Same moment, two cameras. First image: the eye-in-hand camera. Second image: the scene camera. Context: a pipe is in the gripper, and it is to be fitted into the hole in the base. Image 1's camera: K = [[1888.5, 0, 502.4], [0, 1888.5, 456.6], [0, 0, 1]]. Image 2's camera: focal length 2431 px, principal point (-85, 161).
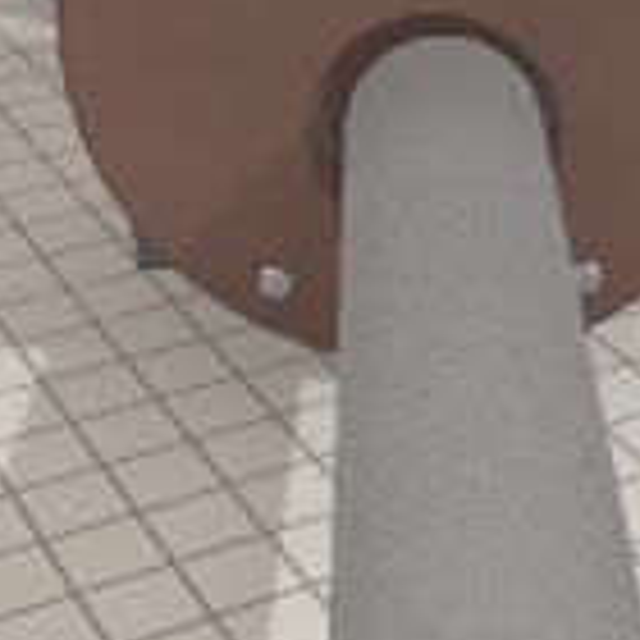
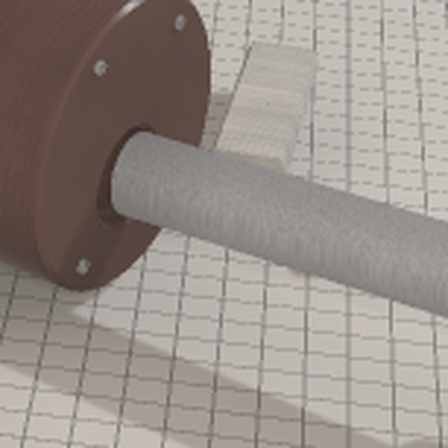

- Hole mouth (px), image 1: (433, 136)
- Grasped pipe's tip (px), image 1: (443, 130)
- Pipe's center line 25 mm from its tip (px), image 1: (450, 214)
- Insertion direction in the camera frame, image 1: [-0.03, -0.55, 0.84]
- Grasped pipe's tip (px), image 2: (133, 173)
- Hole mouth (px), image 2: (128, 177)
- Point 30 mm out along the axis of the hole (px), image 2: (221, 211)
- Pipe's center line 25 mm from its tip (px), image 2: (212, 197)
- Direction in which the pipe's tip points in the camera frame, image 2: [-0.81, -0.26, 0.52]
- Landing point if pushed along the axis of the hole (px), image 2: (131, 172)
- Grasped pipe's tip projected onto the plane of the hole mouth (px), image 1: (443, 128)
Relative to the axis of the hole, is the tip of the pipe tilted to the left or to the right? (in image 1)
Left
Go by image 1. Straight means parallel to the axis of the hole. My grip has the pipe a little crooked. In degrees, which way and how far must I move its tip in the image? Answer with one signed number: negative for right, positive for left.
-2°
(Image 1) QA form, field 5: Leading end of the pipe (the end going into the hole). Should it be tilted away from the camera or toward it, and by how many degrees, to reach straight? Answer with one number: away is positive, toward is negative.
-2°
